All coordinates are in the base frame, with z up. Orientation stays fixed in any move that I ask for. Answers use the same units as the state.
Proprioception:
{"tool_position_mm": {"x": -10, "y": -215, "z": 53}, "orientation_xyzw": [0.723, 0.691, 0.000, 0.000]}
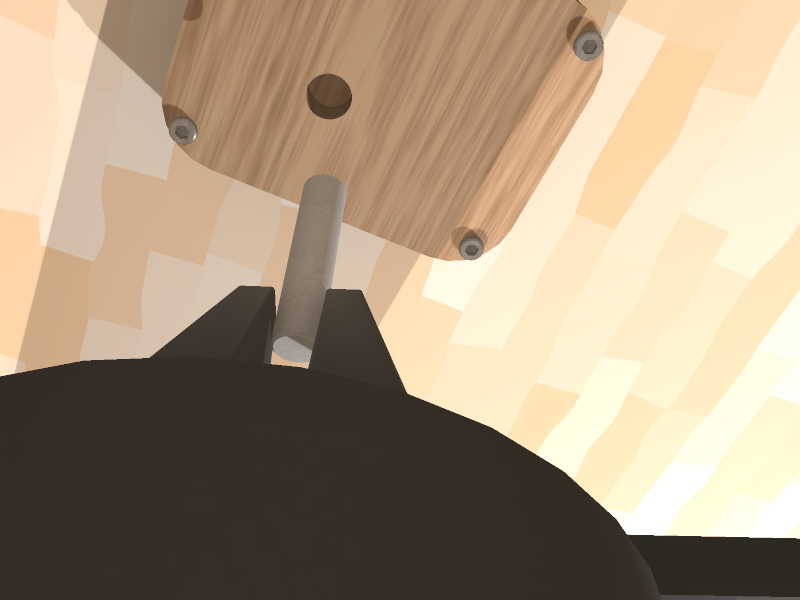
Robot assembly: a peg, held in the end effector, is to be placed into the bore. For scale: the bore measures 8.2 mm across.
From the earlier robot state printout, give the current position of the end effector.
{"x": -10, "y": -215, "z": 53}
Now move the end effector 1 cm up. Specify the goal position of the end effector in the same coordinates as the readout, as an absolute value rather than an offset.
{"x": -10, "y": -215, "z": 63}
